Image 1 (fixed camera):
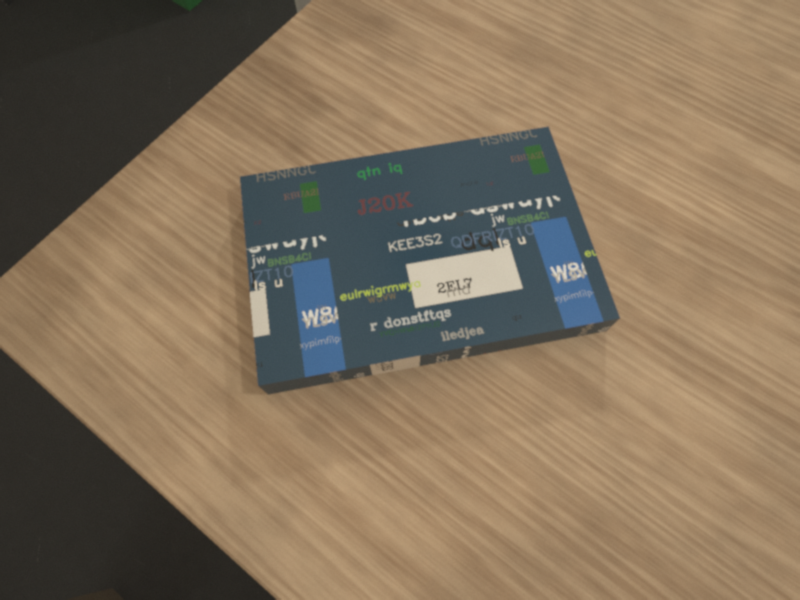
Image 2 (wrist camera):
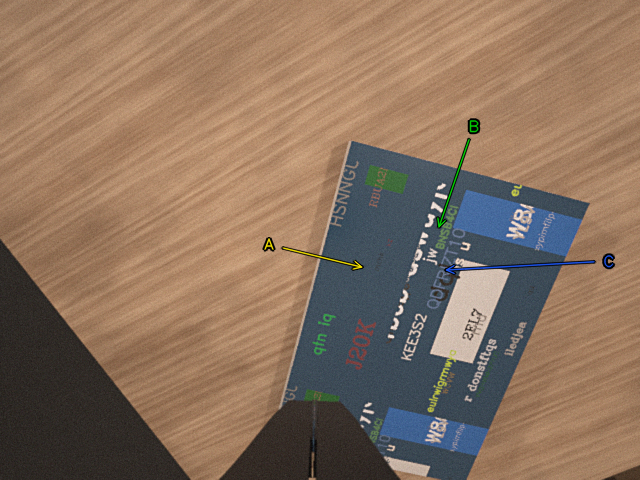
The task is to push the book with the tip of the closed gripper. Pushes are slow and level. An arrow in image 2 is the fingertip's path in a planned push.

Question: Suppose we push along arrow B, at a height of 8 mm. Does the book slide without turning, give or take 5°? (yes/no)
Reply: yes

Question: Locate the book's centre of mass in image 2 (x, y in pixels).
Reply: (411, 326)
